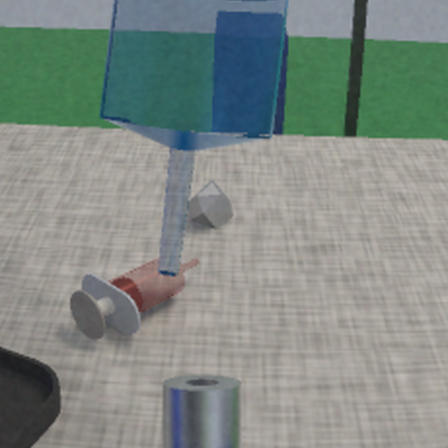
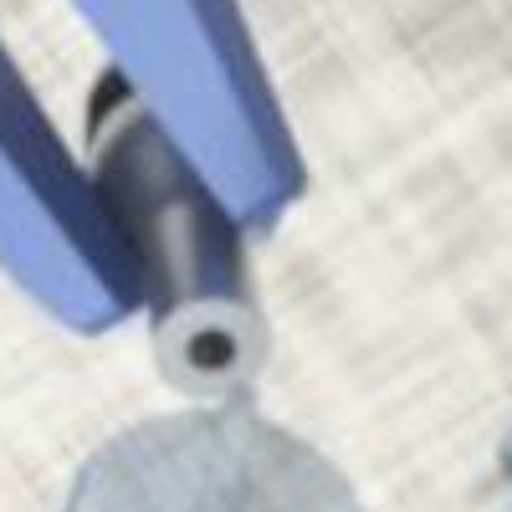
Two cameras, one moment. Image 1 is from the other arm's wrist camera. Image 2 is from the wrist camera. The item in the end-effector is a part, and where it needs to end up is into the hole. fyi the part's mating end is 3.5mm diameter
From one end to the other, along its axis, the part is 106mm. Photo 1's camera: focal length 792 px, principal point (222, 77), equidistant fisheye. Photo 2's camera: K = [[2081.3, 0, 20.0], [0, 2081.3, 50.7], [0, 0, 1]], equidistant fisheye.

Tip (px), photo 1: (168, 273)
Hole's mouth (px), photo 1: (201, 382)
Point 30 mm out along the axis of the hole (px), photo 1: (202, 173)
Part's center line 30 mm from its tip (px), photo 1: (194, 55)
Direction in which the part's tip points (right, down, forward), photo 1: [-0.12, 0.99, -0.03]
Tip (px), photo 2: (241, 397)
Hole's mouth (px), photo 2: (211, 350)
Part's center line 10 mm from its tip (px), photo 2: (228, 462)
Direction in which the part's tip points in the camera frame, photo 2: [0.20, -0.38, 0.90]
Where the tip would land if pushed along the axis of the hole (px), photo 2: (226, 298)
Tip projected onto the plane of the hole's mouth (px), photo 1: (168, 387)
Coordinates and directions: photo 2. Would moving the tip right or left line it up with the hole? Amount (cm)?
Left, 0.21 cm
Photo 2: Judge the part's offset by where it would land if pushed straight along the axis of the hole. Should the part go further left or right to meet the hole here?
left
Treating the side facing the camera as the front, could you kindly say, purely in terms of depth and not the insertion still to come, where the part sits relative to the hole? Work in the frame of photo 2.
In front of it
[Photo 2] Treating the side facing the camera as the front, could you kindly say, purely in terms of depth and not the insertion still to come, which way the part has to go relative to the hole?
Toward the back
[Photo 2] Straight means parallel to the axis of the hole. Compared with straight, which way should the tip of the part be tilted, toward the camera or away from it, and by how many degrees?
Toward the camera, 4°
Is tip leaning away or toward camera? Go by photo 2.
away
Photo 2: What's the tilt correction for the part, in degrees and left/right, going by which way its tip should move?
11° left
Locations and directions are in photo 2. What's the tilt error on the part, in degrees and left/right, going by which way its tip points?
11° right
